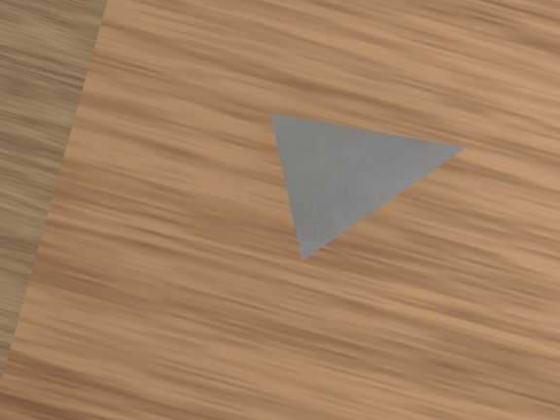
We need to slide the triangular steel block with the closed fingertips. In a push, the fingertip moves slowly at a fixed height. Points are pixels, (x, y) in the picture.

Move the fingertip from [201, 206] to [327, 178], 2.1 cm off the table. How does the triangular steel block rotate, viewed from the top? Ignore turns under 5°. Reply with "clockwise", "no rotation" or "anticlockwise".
no rotation
